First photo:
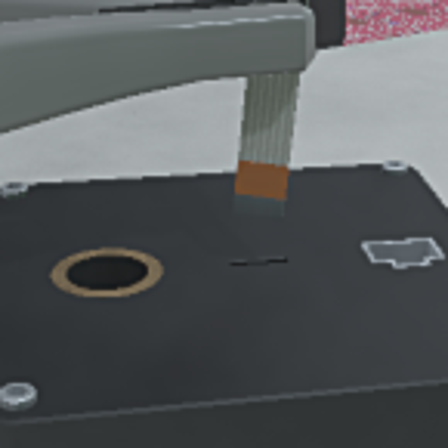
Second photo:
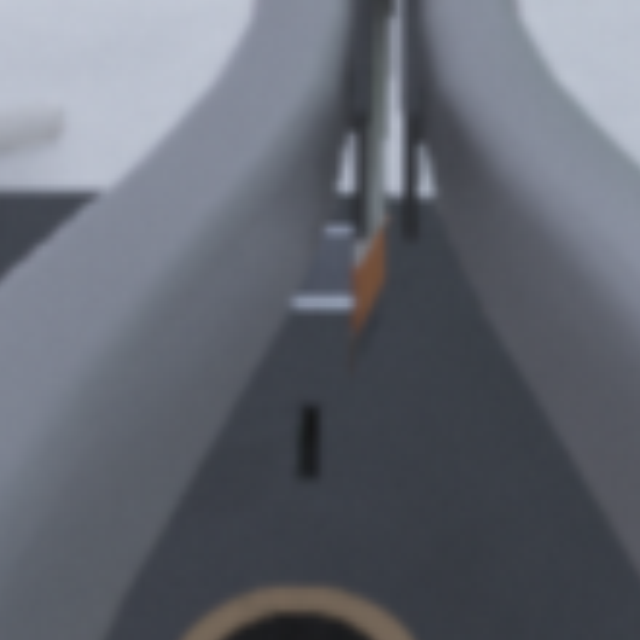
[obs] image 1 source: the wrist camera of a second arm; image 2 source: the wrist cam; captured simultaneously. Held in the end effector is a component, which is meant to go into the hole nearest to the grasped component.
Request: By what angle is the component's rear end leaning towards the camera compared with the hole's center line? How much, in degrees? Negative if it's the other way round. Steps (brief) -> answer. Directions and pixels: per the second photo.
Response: If it were straight, the component would be seen about 53° from end-on
It's seen about 58° from end-on
Its rear end leans 58 - 53 = 5° away from the camera, so its tip points towards the camera
So: -5
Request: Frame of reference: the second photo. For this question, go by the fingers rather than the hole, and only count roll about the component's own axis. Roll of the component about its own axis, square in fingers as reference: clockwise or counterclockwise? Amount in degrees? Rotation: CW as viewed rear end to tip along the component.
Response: Clockwise, 14°
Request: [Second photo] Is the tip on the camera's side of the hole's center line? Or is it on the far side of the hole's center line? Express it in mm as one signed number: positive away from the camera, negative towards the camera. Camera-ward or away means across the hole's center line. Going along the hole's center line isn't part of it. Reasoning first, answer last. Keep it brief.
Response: The second photo: tip at (365, 349), hole at (309, 439)
The first photo: tip at (257, 217), hole at (258, 261)
Let g be the gap along the axis, d the offset away from the second photo's camera, and s the offset to the right in the second photo
s ≈ 4.7 mm
In the second photo it looks 7.2 mm out along the axis: 0.77 g + 0.64 d - 0.01 s = 7.2
In the first photo it looks -0.2 mm across the axis (right is positive): 0.98 d + 0.19 s = -0.2
Solving: g = 10.3 mm, d = -1.1 mm
So: -1.1
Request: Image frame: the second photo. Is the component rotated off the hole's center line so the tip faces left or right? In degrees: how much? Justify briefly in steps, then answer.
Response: Tip at (365, 349)
20 mm back along its center line: (375, 129)
If it were straight, that would be at (368, 140)
The difference has a component of 7.3 px right
At about 12.71 px/mm, that's 7.3 / 12.71 = 0.6 mm
Its rear end leans asin(0.6 / 20) = 2° that way, so its tip points left
So: Left, 2°
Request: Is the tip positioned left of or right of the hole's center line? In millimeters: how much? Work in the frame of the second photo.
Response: Right, 4.7 mm
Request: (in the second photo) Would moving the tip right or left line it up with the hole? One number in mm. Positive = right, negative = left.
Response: -4.7
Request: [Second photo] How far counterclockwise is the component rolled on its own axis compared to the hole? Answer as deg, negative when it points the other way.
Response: -14
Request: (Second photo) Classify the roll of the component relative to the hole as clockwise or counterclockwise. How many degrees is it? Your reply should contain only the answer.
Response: Clockwise, 14°
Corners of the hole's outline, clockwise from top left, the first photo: (231, 261), (284, 257), (286, 261), (232, 265)
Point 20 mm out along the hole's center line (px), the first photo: (259, 154)
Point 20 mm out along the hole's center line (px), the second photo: (309, 245)
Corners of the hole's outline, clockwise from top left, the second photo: (302, 403), (320, 403), (316, 478), (298, 477)
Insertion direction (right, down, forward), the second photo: [-0.01, 0.91, 0.42]
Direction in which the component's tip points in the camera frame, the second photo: [-0.04, 0.94, 0.33]
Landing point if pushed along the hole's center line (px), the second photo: (363, 448)
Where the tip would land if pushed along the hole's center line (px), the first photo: (257, 273)
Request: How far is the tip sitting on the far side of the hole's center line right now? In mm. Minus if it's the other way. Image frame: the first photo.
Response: -4.8
